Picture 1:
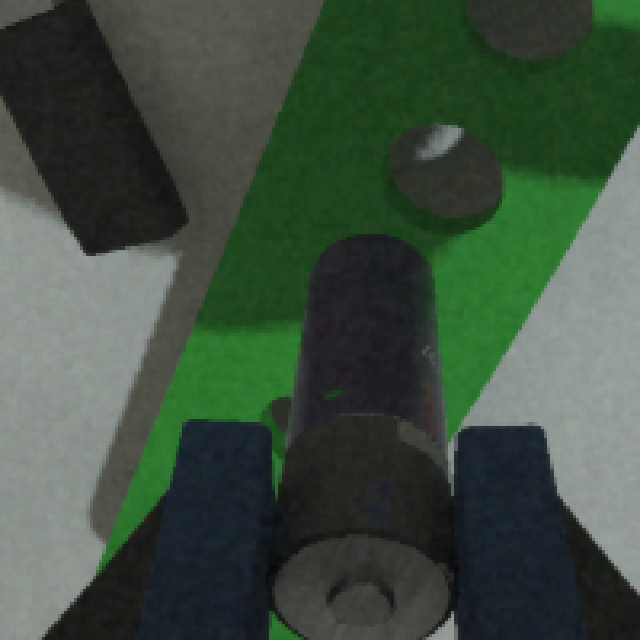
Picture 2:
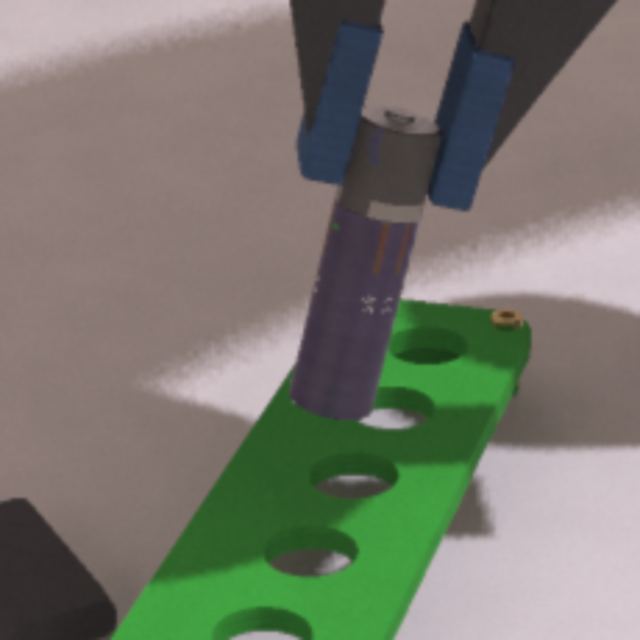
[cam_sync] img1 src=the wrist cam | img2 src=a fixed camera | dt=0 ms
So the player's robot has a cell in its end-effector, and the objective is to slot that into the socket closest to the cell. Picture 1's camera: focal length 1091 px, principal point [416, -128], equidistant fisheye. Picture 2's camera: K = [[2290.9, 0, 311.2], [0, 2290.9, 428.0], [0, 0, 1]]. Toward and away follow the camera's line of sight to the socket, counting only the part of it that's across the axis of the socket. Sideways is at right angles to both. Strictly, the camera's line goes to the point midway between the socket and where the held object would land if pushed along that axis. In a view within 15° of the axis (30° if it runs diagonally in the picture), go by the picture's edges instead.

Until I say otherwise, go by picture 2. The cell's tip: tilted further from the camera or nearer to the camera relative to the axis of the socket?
nearer
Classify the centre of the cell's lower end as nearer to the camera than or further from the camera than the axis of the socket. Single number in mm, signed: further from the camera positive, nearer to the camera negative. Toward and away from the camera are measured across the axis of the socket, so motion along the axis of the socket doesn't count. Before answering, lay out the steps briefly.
Picture 2: tip at [329, 403], socket at [353, 475]
Picture 1: tip at [372, 286], socket at [441, 180]
Let g be the gap along the axis, d the offset away from picture 2's camera, and s the offset to the right in picture 2
s ≈ -3.8 mm
In picture 2 it looks 12.0 mm out along the axis: 0.86 g + 0.51 d = 12.0
In picture 1 it looks 14.4 mm out along the axis: 0.5 g - 0.84 d - 0.22 s = 14.4
Solving: g = 17.4 mm, d = -5.8 mm
So: -5.8
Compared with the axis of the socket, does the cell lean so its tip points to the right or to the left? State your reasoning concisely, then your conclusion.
Tip at [329, 403]
50 mm back along its center line: [399, 119]
If it were straight, that would be at [325, 123]
The difference has a component of 73.6 px to the right
At about 6.35 px/mm, that's 73.6 / 6.35 = 11.6 mm
Its rear end leans asin(11.6 / 50) = 13° that way, so its tip points to the left
So: left
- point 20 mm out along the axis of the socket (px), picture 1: [404, 264]
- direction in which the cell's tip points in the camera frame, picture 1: [-0.02, -0.12, 0.99]
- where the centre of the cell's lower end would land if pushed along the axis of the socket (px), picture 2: [331, 492]
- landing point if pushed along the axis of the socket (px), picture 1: [407, 213]
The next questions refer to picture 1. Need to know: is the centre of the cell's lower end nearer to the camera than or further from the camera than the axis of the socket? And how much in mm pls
further, 6.6 mm
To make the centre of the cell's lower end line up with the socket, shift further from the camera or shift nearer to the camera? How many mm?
nearer, 6.6 mm
